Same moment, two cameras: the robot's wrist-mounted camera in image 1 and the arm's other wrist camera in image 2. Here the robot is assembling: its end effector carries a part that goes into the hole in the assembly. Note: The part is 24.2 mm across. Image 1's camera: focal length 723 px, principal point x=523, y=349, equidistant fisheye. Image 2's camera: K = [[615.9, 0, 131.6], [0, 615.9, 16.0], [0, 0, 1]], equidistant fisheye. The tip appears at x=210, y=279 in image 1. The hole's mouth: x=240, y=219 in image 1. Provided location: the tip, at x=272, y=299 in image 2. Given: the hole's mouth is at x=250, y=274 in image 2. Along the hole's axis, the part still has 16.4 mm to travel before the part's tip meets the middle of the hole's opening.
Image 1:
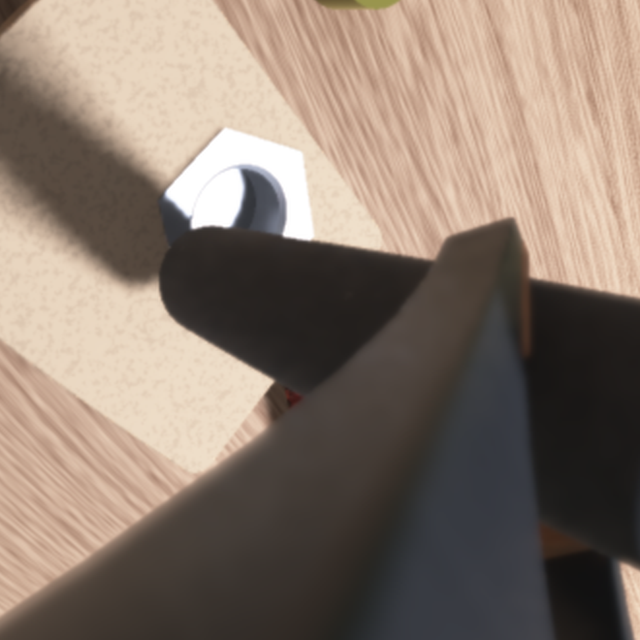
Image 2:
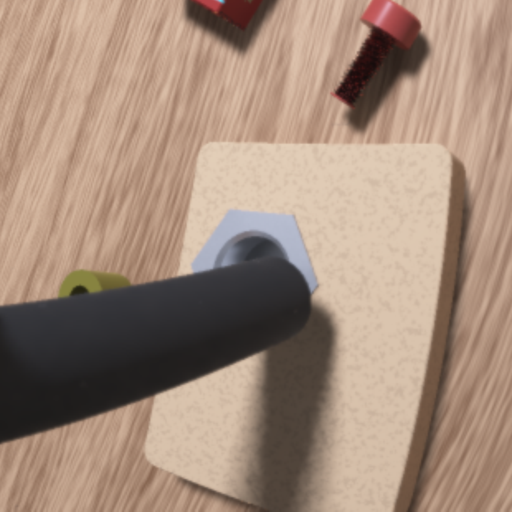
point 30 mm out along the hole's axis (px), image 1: x=304, y=247
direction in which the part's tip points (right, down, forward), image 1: [-0.69, -0.20, 0.70]
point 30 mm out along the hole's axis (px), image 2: x=193, y=271
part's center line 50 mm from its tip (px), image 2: x=143, y=339
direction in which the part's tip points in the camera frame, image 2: [0.70, 0.17, 0.69]
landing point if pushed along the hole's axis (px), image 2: x=298, y=298
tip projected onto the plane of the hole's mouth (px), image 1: x=181, y=261
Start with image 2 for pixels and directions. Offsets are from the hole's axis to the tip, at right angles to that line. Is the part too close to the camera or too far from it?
Too close
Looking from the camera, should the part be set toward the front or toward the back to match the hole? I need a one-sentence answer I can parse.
It should be set toward the back.
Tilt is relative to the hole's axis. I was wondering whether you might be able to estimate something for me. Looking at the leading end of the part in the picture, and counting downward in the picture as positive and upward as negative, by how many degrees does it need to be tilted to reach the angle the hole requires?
+10.4°
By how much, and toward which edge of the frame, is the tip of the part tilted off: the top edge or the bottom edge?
10.4° toward the top edge
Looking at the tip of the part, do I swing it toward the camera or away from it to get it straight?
Away
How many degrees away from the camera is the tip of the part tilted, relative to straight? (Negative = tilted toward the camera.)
-3.6°
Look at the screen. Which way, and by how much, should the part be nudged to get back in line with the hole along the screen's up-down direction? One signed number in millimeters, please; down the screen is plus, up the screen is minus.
-7.2 mm
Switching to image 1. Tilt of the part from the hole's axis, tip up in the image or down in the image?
down
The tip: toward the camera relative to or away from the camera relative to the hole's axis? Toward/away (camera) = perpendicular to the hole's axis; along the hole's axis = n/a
toward
